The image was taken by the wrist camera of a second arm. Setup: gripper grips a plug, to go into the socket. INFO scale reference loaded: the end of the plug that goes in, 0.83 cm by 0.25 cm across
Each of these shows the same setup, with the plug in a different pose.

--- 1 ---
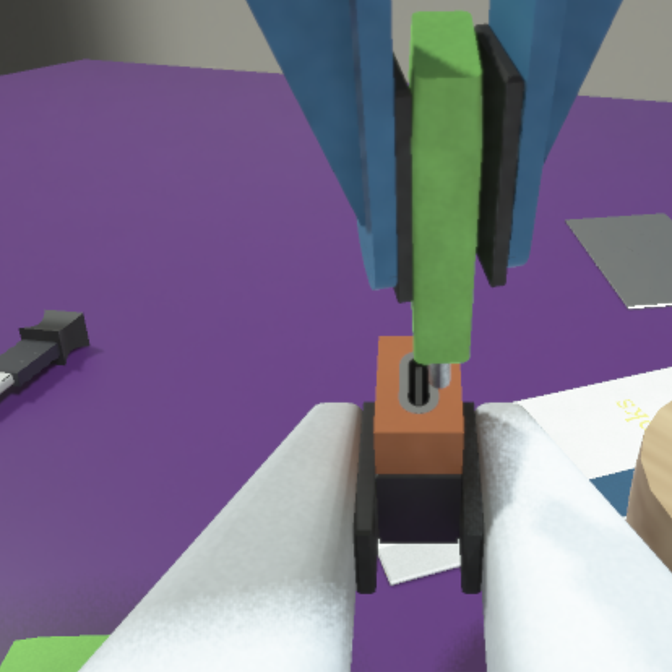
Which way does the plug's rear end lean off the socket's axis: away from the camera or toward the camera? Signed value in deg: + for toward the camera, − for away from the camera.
4
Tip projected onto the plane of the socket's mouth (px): (437, 402)

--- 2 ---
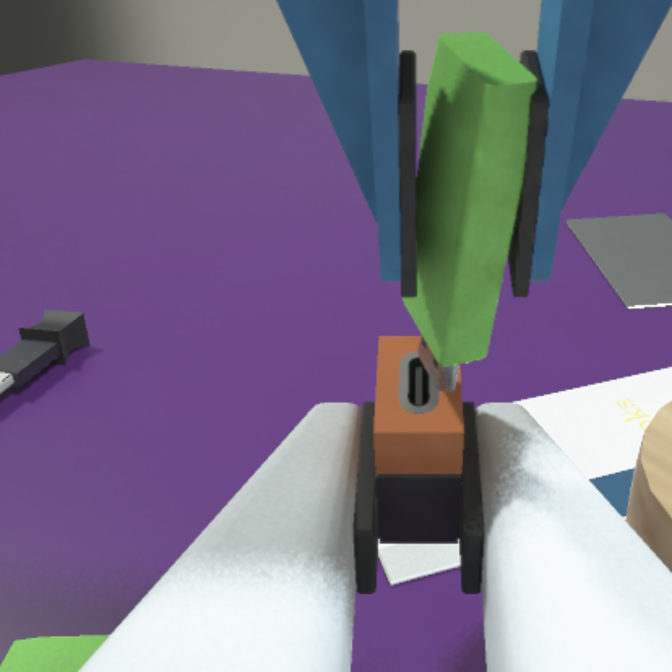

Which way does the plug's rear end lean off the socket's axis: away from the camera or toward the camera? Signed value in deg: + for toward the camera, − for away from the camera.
-2
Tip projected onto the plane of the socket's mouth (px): (435, 383)

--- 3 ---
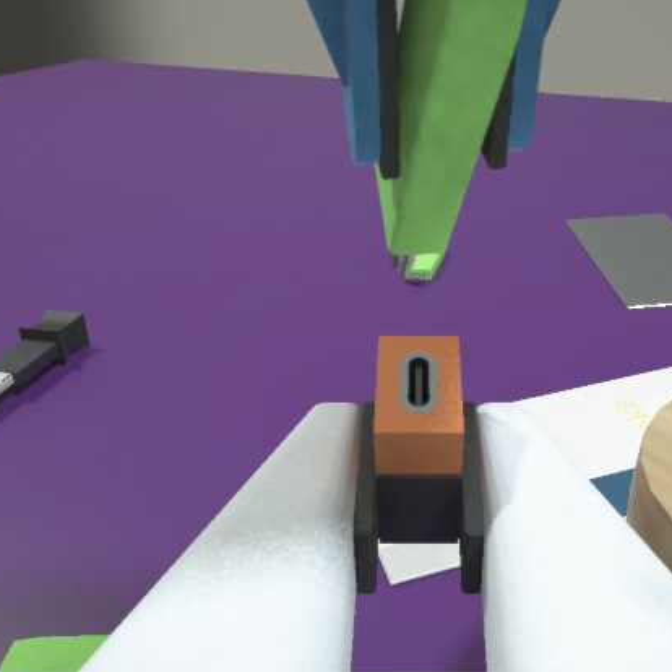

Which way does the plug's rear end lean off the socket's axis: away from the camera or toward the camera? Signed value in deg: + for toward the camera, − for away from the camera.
18
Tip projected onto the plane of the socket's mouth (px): (401, 377)

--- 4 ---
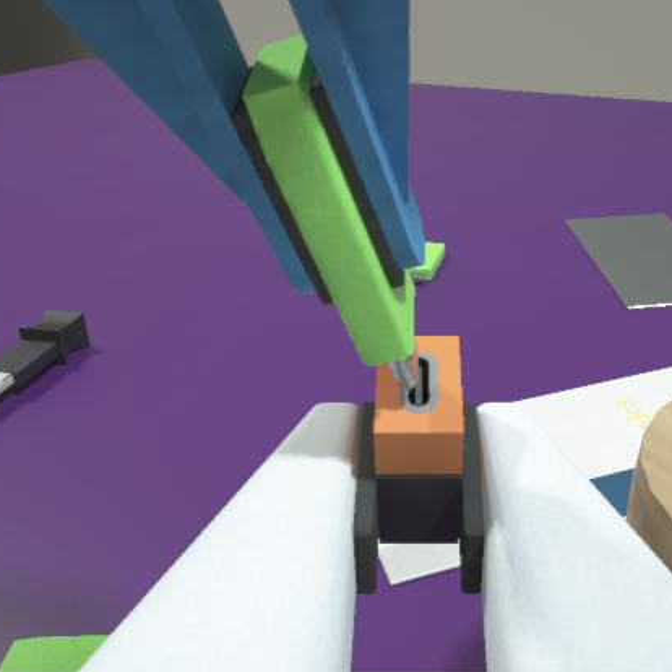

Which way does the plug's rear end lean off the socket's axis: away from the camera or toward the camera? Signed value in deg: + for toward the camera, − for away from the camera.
-2
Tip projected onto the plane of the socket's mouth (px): (408, 387)

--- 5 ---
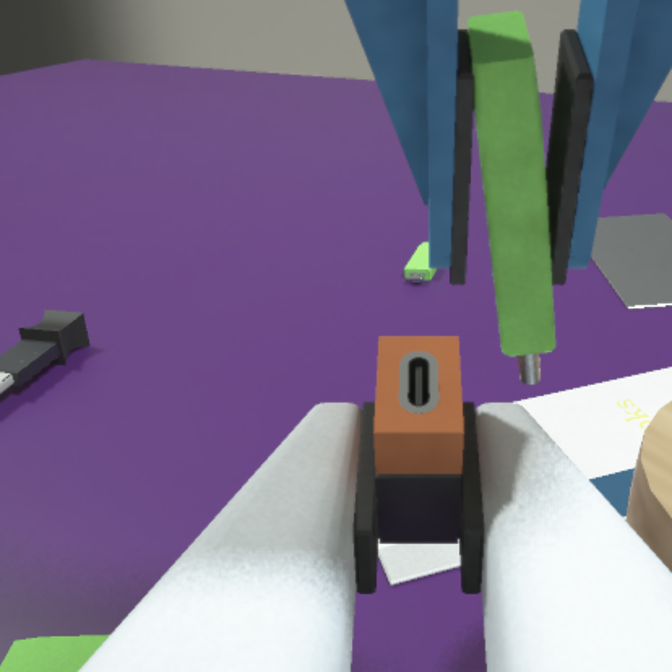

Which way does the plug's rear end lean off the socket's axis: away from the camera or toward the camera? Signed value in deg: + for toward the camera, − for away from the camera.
-2
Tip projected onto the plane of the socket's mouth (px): (524, 390)

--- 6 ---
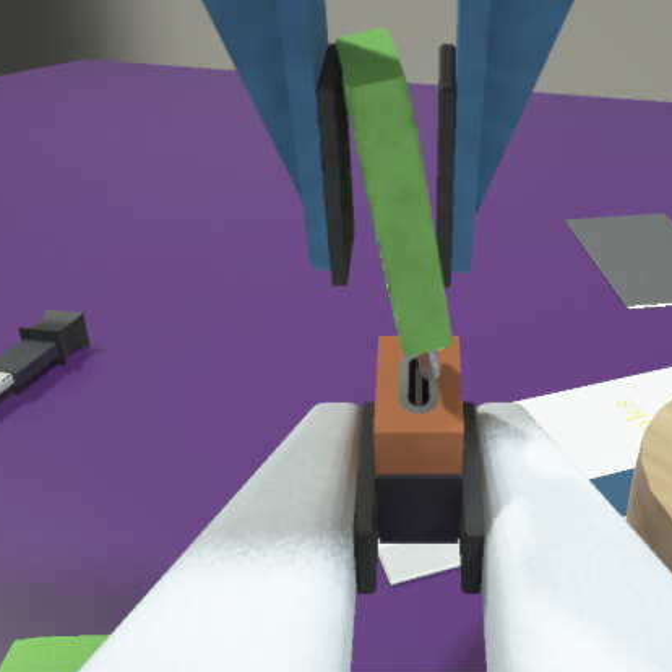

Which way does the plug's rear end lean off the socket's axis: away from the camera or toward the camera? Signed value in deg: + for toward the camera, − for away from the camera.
0
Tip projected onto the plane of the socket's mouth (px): (427, 370)

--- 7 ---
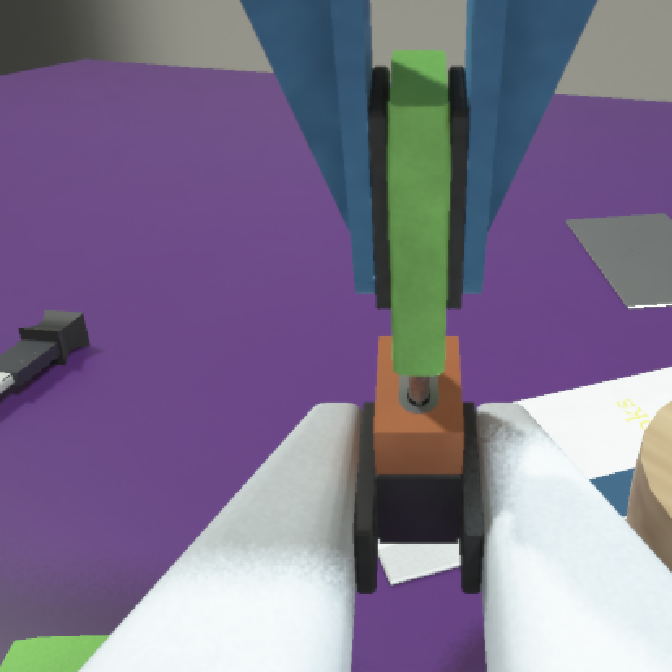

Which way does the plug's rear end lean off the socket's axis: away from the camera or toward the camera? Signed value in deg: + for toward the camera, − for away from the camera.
0
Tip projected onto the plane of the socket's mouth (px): (418, 381)
